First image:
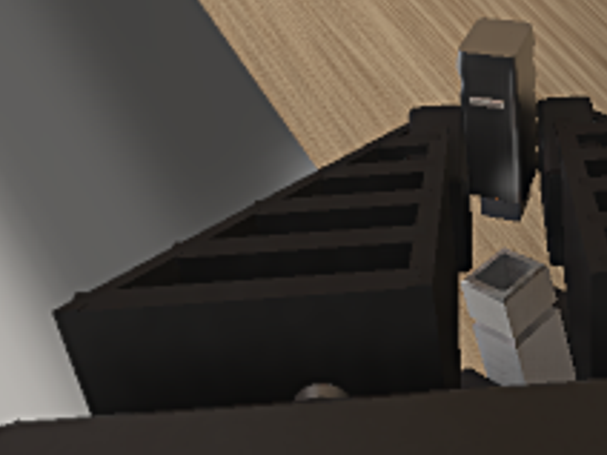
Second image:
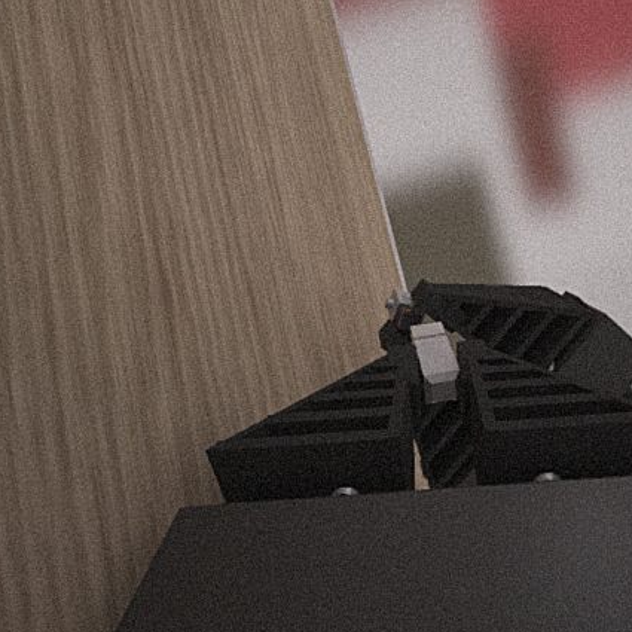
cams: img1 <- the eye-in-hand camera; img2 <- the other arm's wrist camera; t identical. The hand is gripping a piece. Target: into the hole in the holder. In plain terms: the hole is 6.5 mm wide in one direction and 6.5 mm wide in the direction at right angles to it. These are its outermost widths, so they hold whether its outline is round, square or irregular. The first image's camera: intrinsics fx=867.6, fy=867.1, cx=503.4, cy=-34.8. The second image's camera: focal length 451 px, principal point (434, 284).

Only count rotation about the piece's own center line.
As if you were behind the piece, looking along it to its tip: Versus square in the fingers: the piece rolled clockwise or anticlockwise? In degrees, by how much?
19° clockwise
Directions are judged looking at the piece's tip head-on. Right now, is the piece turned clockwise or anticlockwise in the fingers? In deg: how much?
19° anticlockwise
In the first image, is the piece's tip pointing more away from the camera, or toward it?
Away
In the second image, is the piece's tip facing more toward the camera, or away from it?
Toward
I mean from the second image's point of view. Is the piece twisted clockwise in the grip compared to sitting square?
No
